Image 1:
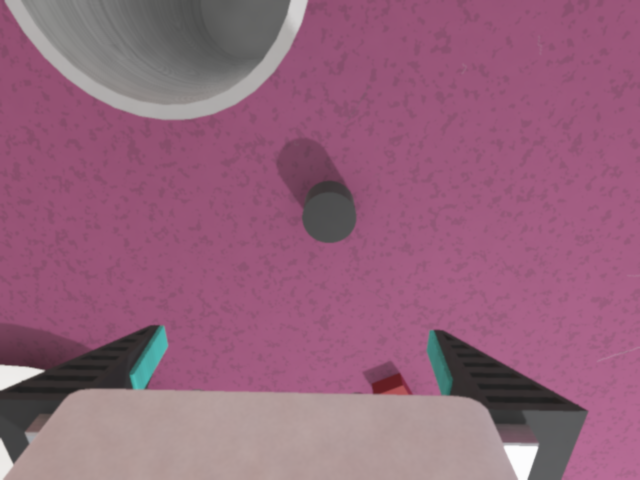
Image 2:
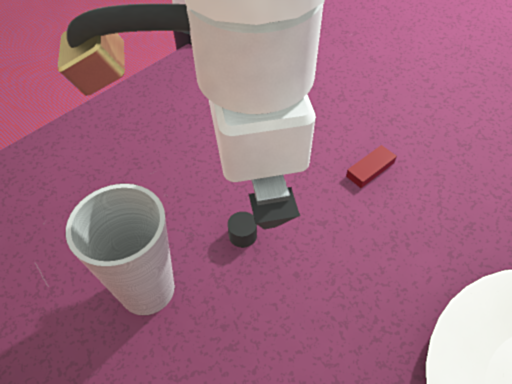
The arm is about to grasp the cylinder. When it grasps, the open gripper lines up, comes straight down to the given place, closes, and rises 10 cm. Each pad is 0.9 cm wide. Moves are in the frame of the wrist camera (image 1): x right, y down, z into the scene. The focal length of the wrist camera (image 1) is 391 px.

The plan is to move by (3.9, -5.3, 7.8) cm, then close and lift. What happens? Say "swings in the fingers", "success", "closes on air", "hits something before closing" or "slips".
success

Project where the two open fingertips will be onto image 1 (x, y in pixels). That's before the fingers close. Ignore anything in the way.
(293, 204) and (460, 206)

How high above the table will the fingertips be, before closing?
1.0 cm

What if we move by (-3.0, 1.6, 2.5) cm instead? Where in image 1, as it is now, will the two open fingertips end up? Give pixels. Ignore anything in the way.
(117, 358) and (338, 363)

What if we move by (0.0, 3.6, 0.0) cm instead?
(166, 439) and (427, 444)

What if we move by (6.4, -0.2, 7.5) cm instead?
(338, 297) and (507, 300)

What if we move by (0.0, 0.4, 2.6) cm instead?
(191, 330) and (410, 334)

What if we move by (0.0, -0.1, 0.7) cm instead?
(173, 327) and (422, 331)

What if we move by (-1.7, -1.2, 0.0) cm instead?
(119, 300) and (379, 304)

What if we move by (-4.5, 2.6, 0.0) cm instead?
(38, 410) and (298, 416)

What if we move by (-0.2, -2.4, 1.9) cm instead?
(181, 264) and (409, 267)
